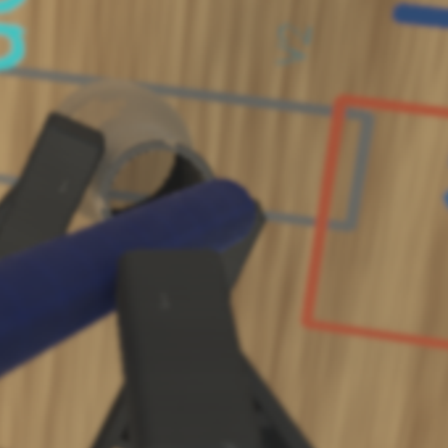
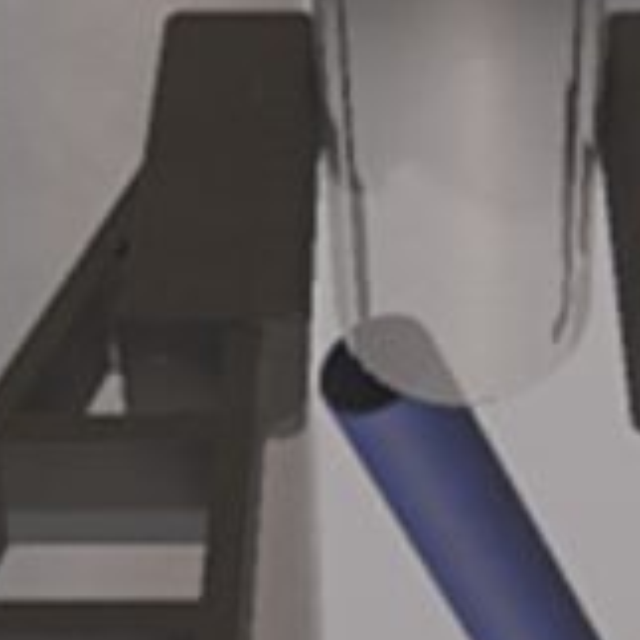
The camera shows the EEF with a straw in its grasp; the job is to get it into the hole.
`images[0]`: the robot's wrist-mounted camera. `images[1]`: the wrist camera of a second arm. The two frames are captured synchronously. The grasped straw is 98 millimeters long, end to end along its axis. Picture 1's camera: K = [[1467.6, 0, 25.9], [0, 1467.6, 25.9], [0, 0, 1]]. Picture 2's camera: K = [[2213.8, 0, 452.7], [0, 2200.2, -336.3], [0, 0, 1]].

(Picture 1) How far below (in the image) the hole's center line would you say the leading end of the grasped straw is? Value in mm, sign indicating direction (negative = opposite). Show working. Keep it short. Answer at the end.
Leading end at [222, 211], hole at [160, 200]
Gap along the axis ≈ 11.4 mm
Pushed straight in, it lands at [209, 200]
Its miss has a component of 0.4 px toward the top of the picture
Scale that way ≈ 7.87 px/mm
Offset = 0.4 / 7.87 = 0.1 mm
Answer: -0.1
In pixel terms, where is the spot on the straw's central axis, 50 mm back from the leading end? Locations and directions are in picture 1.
[82, 277]
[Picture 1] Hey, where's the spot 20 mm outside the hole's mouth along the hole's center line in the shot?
[178, 221]
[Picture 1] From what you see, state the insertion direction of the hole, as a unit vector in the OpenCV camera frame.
[-0.01, 0.00, 1.00]
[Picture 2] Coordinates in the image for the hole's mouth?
[462, 294]
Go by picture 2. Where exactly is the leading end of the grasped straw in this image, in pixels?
[374, 363]
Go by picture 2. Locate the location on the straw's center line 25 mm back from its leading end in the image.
[509, 594]
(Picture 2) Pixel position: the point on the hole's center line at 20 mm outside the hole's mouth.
[464, 469]
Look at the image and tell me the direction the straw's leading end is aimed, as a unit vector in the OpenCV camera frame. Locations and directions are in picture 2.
[-0.36, -0.80, -0.48]
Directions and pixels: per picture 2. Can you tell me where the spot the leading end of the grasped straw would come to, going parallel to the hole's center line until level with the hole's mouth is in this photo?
[369, 259]
